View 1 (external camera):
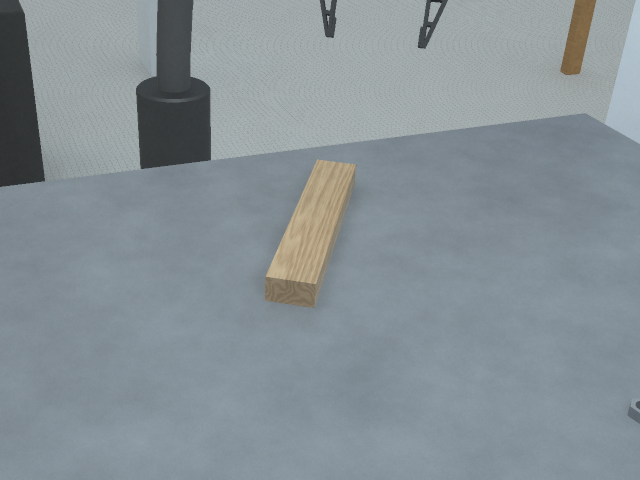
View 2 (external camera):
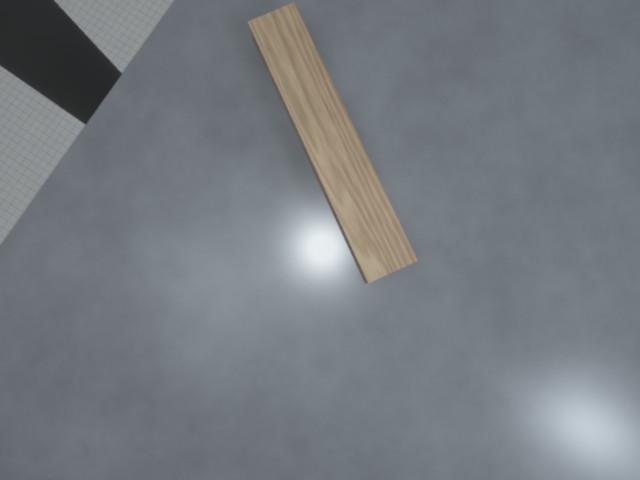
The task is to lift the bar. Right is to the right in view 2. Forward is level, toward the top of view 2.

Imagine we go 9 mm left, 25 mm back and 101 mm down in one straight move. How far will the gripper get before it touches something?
All the way
